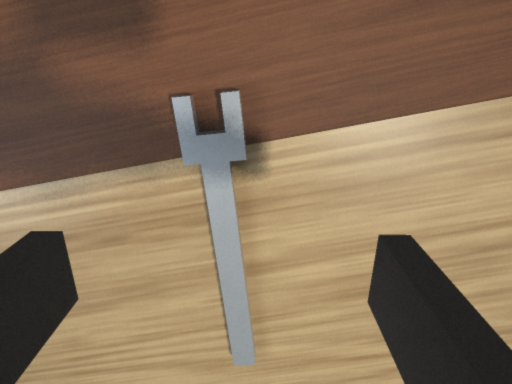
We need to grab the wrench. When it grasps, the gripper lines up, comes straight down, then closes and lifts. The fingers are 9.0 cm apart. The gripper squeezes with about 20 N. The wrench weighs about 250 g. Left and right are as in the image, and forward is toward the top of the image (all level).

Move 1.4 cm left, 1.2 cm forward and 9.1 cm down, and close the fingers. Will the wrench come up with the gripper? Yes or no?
No
